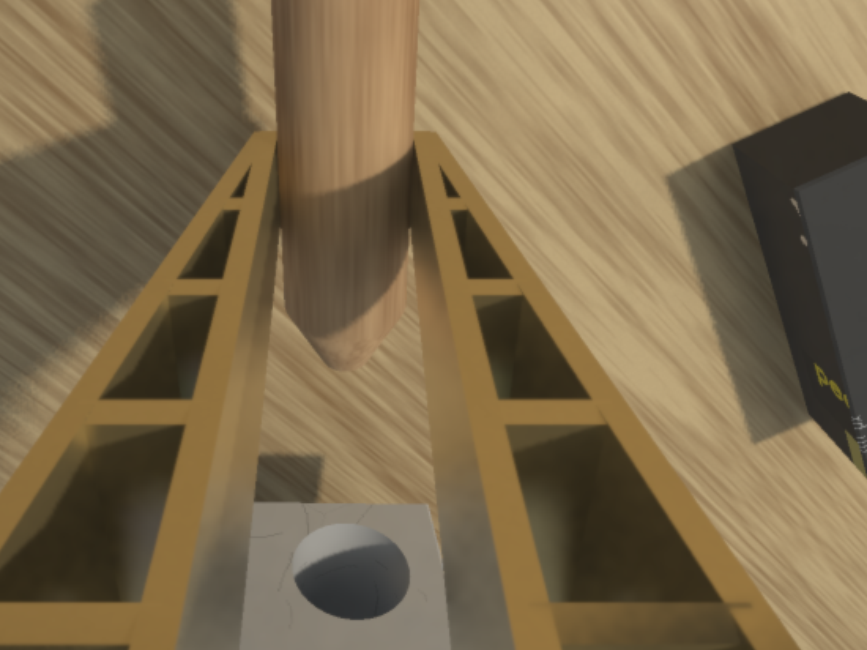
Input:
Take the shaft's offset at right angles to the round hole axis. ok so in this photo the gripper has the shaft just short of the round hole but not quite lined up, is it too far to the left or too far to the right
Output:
too far to the left

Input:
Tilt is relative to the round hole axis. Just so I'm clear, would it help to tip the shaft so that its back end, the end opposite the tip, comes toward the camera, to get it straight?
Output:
No

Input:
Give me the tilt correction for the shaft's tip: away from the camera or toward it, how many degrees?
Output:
Toward the camera, 7°

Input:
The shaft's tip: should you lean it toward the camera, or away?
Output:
toward

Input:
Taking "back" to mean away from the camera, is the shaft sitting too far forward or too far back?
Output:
too far back

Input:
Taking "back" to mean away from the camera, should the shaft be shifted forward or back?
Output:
forward

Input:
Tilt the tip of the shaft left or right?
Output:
Left

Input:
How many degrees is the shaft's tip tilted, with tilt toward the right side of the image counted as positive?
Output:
6°
